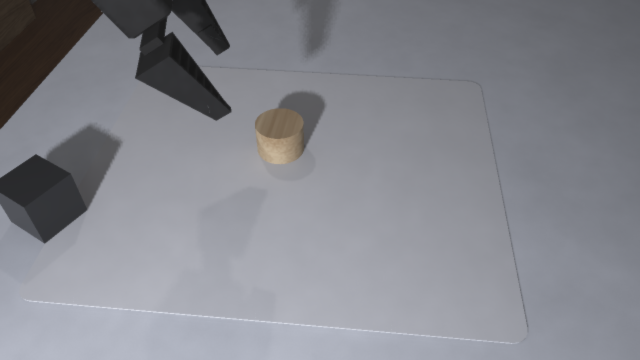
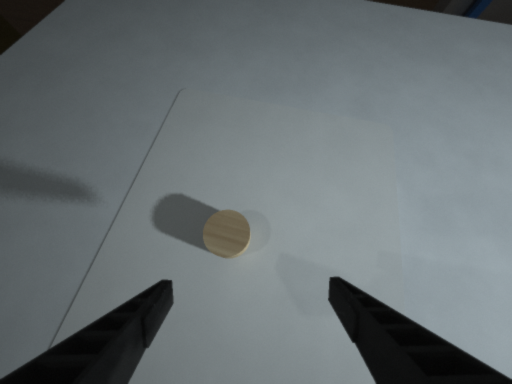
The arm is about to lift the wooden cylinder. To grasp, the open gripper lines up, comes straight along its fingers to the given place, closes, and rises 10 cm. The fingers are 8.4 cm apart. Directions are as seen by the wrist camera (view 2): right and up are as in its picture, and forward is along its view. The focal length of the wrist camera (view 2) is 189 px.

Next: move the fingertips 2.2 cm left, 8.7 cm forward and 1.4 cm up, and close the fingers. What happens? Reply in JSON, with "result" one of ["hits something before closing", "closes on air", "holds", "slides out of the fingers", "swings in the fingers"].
{"result": "holds"}

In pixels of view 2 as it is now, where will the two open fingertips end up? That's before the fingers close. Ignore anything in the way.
(189, 231) and (273, 230)

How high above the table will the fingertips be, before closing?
2.3 cm

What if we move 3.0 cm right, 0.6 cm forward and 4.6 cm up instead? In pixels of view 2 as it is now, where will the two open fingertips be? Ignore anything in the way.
(231, 204) and (377, 203)

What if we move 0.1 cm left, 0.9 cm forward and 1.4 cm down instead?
(178, 307) and (321, 304)
